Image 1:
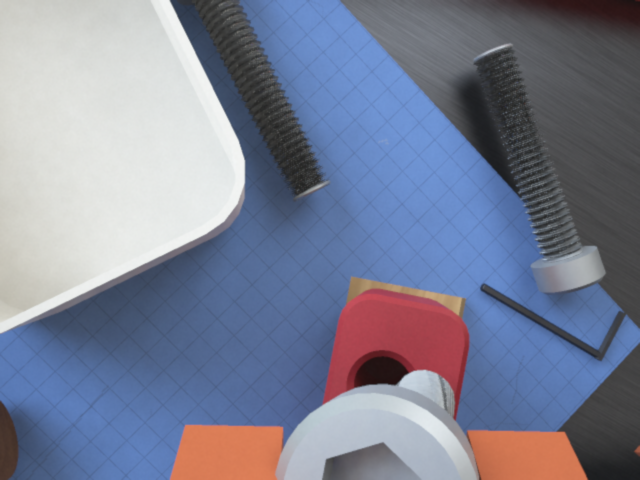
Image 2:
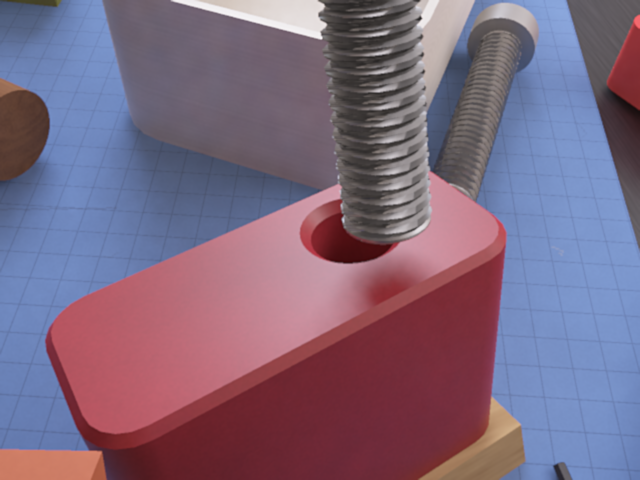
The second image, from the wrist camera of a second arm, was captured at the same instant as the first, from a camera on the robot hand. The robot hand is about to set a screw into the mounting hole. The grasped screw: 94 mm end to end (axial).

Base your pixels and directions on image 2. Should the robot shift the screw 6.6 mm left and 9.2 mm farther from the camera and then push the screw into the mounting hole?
Not yet. Tilt the screw's rear end 8° closer to the camera, pivoting on its tip. Then make that move, and guide it straight in.
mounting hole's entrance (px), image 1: (382, 386)
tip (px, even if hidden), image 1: (424, 399)
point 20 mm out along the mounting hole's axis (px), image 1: (381, 402)
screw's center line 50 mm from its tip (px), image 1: (407, 433)
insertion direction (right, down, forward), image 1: [0.12, 0.05, 0.99]
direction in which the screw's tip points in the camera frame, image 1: [0.23, 0.13, 0.96]
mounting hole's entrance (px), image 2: (352, 228)
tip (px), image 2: (387, 222)
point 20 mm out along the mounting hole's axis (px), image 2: (344, 141)
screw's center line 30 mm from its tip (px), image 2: (373, 55)
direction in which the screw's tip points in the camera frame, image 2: [0.12, 0.84, 0.52]
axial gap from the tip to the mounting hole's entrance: 8.3 mm
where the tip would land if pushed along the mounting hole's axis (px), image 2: (388, 257)
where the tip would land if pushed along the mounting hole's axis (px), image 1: (423, 393)
